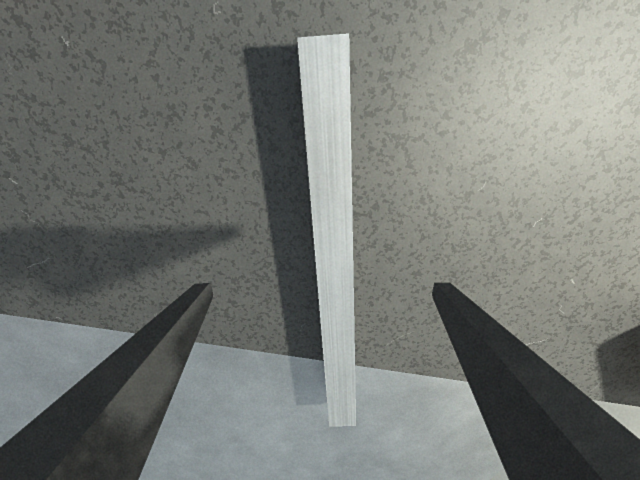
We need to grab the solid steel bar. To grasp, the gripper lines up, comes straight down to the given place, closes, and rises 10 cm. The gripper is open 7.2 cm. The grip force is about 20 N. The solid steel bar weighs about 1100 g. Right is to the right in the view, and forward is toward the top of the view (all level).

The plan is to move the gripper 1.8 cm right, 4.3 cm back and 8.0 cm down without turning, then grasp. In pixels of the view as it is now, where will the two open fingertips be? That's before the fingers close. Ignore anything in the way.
(293, 270) and (407, 270)

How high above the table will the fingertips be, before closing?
0.6 cm

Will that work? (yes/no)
yes

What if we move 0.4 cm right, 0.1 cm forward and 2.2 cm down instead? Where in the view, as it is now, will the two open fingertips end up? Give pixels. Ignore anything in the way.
(240, 253) and (425, 252)

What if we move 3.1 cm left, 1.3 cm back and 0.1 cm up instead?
(127, 320) and (337, 320)

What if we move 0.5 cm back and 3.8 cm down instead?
(241, 248) and (402, 247)

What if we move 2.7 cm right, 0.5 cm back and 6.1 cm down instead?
(304, 227) and (444, 227)

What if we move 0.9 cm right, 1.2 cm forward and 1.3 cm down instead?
(245, 238) and (452, 238)

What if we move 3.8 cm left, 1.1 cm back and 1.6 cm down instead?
(133, 287) and (317, 286)
